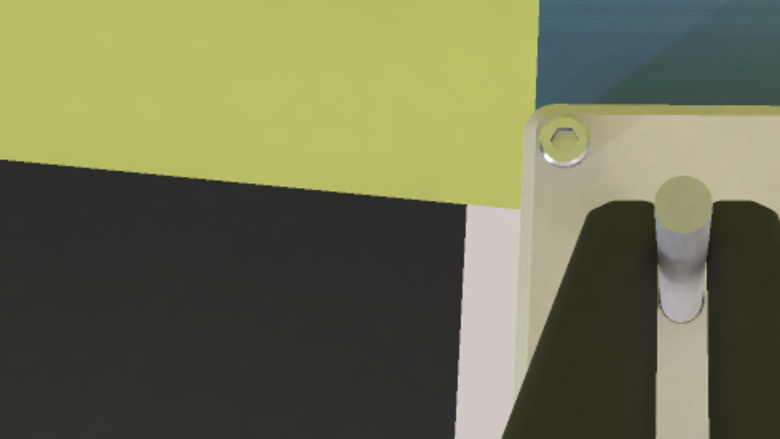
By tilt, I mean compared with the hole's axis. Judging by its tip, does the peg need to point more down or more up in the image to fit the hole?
up
